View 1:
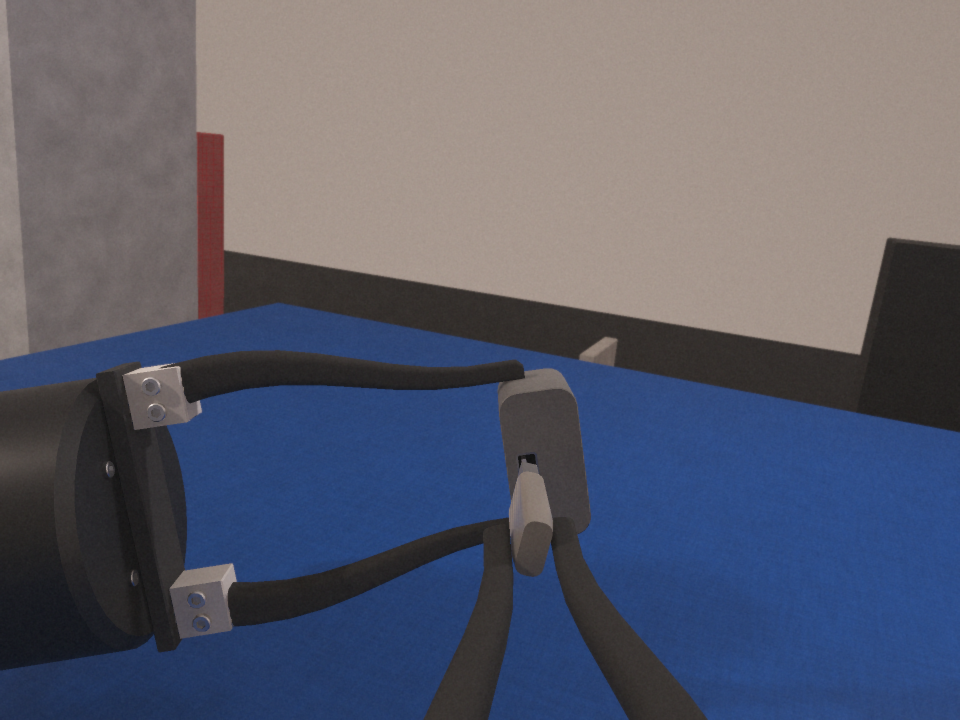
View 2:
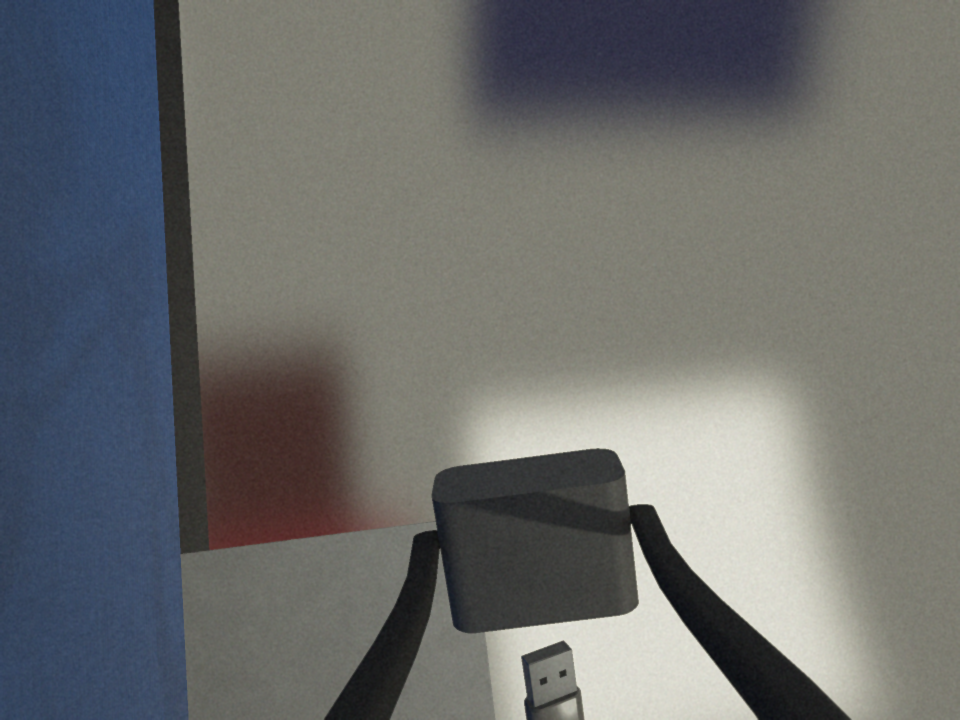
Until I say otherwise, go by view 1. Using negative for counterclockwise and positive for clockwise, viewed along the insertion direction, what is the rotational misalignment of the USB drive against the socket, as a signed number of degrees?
+22°
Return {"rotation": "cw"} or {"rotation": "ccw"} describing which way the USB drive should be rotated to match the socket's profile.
{"rotation": "ccw"}
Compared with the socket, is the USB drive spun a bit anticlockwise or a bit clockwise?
clockwise
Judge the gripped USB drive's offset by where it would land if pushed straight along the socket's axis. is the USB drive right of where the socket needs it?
no
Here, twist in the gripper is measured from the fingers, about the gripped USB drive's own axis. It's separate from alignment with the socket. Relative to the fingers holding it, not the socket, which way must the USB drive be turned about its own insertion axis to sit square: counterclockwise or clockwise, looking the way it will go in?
Counterclockwise
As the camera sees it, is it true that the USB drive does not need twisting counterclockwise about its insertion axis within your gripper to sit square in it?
No
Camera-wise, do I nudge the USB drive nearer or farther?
farther
